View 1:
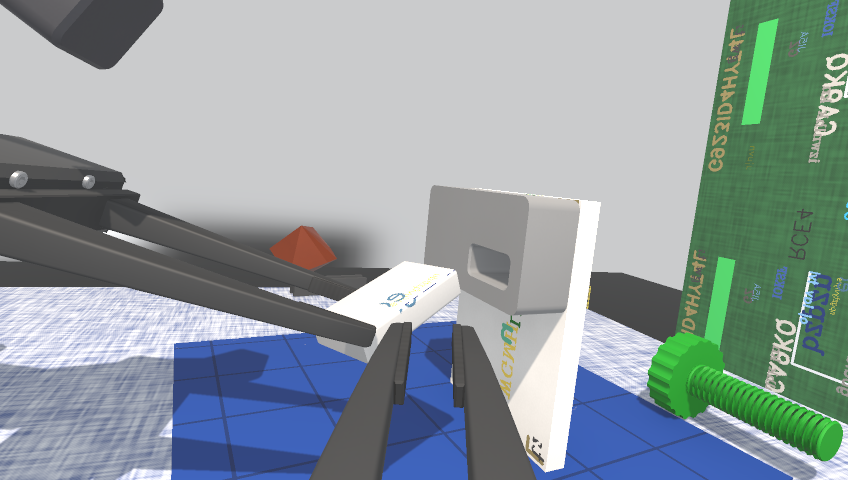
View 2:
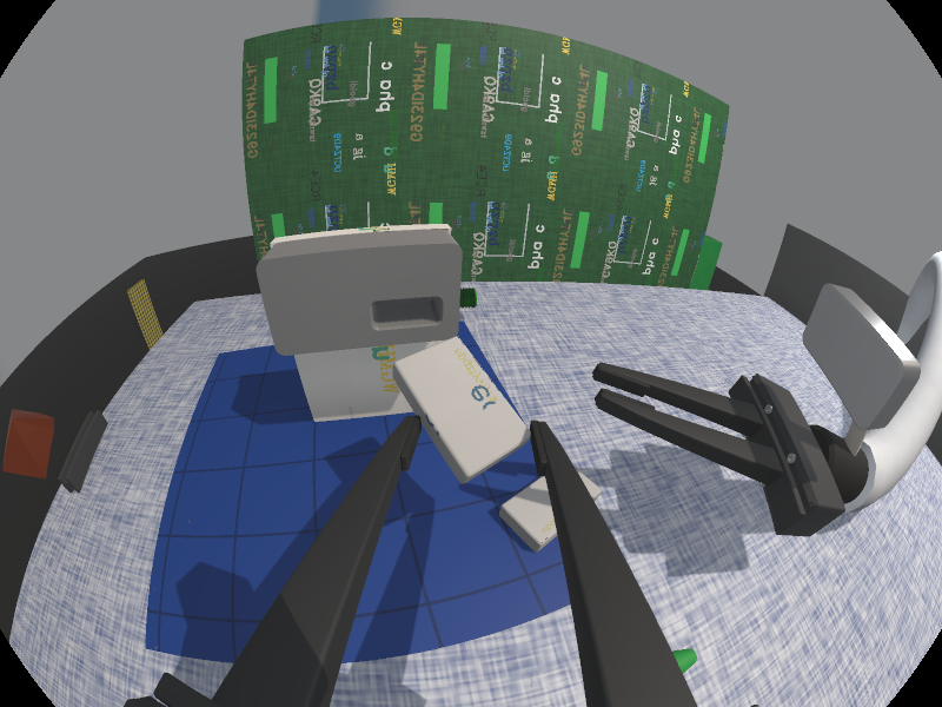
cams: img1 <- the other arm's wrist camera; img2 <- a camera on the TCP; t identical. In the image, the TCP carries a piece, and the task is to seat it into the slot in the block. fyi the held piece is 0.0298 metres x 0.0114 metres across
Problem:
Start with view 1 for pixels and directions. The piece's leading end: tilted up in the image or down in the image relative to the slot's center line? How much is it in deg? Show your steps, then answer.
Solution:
Leading end at [431, 276]
30 mm back along its center line: [379, 312]
If it were straight, that would be at [362, 277]
The difference has a component of 34.1 px down in the image
At about 2.66 px/mm, that's 34.1 / 2.66 = 12.8 mm
Its back end leans asin(12.8 / 30) = 25° that way, so its leading end points up in the image
So: Up, 25 degrees
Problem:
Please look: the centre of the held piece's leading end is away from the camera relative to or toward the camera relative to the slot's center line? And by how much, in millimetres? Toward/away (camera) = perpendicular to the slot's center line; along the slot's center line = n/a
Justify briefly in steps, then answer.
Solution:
View 1: leading end at [431, 276], slot at [487, 265]
View 2: leading end at [425, 355], slot at [407, 313]
Let g be the gap along the axis, d the offset away from view 1's camera, and s the offset downward in view 1
s ≈ 4.7 mm
In view 1 it looks 22.8 mm out along the axis: 0.84 g + 0.54 d - 0.01 s = 22.8
In view 2 it looks 3.8 mm across the axis (right is positive): -1.0 d + 0.09 s = 3.8
Solving: g = 29.4 mm, d = -3.4 mm
So: Toward, 3.4 mm
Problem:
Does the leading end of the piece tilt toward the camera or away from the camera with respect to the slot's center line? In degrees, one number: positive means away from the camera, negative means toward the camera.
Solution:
19
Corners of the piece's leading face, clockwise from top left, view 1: [405, 261], [456, 270], [460, 292], [410, 282]
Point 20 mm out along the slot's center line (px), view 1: [447, 265]
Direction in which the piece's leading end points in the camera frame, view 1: [0.65, -0.38, 0.66]
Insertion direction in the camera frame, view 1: [0.90, 0.03, 0.42]
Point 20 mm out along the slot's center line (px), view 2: [411, 336]
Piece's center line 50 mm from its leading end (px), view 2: [498, 460]
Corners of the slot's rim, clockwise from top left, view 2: [371, 303], [441, 297], [440, 323], [373, 329]
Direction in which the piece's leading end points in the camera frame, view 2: [-0.56, -0.74, 0.38]
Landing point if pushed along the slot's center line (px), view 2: [416, 320]
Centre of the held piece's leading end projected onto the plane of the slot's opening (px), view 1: [491, 276]
